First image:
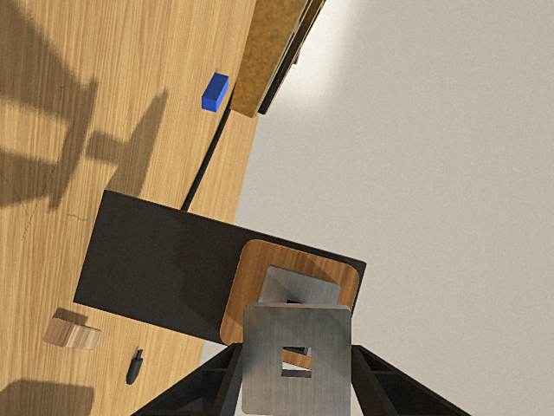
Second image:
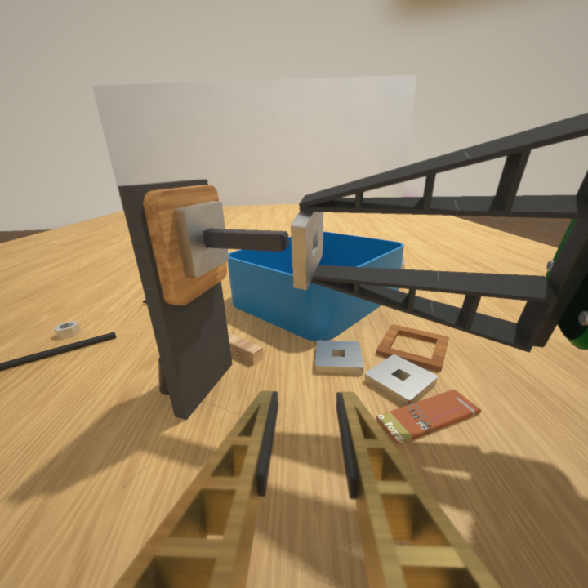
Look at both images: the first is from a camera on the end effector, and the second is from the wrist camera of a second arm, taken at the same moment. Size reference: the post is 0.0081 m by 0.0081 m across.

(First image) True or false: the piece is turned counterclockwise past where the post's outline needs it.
True
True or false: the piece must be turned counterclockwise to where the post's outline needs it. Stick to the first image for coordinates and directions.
False
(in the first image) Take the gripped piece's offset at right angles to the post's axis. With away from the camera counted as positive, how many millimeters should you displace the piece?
-2 mm
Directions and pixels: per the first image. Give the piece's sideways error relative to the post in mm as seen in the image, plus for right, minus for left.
-1 mm
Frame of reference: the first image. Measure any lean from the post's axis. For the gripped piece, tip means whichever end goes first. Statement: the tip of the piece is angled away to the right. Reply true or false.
true
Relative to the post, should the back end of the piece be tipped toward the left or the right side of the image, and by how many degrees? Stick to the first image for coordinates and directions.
Toward the right side, 4.4 degrees
